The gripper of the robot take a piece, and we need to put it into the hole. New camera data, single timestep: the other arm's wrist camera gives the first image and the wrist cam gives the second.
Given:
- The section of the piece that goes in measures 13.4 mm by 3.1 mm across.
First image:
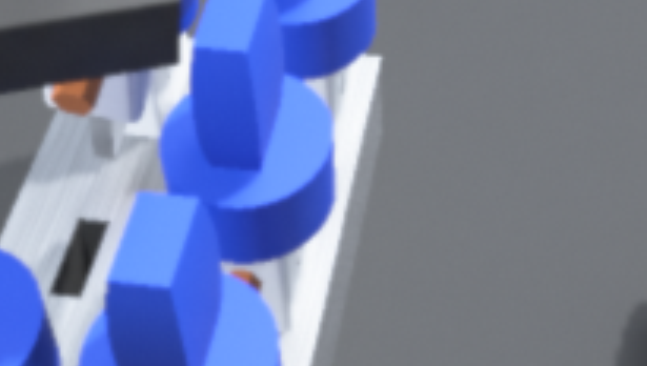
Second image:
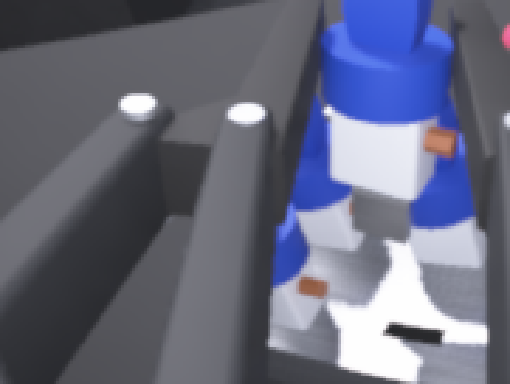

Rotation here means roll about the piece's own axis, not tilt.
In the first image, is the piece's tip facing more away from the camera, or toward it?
away
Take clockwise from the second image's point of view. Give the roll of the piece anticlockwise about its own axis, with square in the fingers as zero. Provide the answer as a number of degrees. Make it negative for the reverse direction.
-24
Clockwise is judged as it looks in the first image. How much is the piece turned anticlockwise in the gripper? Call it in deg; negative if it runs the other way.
-24
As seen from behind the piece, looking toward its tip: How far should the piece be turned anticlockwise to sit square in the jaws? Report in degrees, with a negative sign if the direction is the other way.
24
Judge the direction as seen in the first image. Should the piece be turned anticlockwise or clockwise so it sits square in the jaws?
anticlockwise
